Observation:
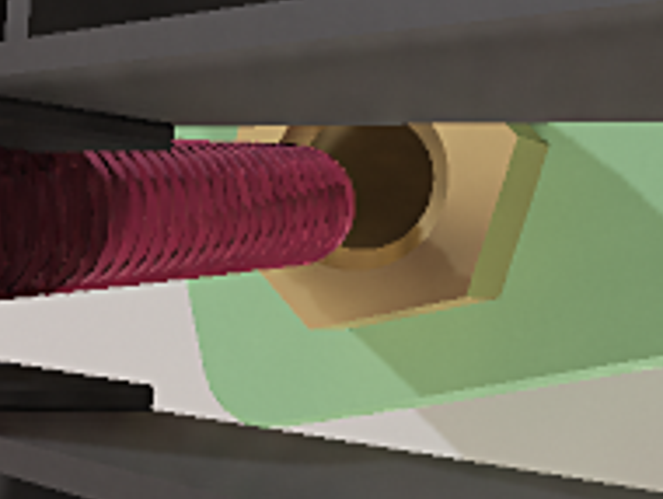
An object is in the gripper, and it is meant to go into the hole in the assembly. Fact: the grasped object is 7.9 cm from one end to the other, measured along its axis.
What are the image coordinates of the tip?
(297, 204)

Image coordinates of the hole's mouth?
(355, 179)

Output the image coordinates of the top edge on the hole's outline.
(367, 110)

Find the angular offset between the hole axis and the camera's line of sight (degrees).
22°

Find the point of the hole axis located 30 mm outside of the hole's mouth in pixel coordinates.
(209, 154)

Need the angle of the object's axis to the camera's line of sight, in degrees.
23°

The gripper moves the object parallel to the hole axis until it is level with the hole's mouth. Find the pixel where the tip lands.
(299, 205)

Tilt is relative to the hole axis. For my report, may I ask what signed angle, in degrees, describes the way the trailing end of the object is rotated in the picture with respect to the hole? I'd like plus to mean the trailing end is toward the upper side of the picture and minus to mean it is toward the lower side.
-4°

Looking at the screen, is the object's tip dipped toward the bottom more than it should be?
No

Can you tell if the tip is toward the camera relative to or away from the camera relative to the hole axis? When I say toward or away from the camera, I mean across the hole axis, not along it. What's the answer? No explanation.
away

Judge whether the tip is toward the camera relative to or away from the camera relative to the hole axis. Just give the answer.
away

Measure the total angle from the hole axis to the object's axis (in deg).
4°
